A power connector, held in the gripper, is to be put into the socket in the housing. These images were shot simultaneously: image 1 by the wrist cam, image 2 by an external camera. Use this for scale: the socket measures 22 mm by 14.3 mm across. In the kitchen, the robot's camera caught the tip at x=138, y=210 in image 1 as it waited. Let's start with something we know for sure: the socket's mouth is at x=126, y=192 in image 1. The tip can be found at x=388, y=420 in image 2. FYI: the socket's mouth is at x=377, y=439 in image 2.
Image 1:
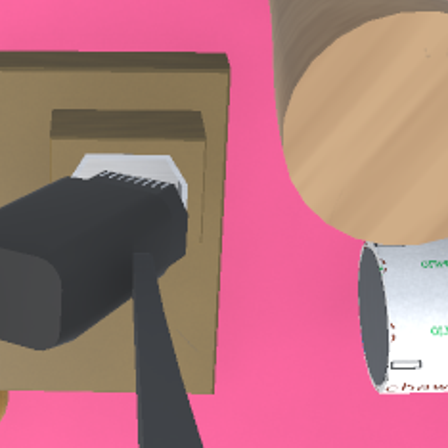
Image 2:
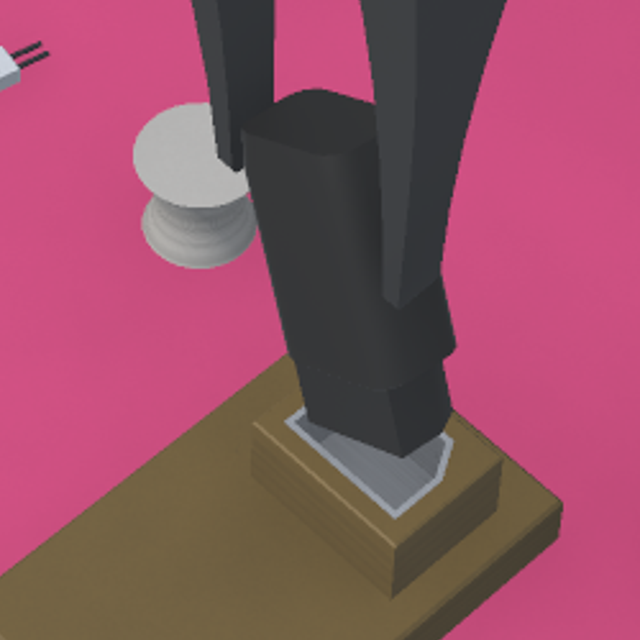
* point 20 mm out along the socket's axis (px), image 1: x=129, y=239
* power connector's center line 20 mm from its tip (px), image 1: x=89, y=238
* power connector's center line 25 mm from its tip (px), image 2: x=355, y=276
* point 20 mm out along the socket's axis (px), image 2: x=382, y=364
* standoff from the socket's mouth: 7.6 mm
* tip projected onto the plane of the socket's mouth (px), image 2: x=385, y=448
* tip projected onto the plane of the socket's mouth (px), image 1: x=137, y=193
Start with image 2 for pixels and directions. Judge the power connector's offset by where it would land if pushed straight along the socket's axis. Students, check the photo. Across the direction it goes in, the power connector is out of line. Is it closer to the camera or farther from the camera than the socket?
Closer
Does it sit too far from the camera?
No.
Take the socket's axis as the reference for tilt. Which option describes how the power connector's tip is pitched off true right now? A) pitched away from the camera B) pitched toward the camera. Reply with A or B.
B
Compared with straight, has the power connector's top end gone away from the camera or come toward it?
Away
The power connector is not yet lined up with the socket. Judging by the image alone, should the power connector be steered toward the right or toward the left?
Toward the left
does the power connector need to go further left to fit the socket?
yes
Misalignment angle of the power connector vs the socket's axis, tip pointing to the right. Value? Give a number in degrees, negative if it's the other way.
15
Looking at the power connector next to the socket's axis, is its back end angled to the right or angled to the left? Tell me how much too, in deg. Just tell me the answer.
15° left
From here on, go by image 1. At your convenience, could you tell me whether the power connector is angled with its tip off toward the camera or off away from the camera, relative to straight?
Away
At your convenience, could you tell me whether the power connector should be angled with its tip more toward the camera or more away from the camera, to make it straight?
Toward
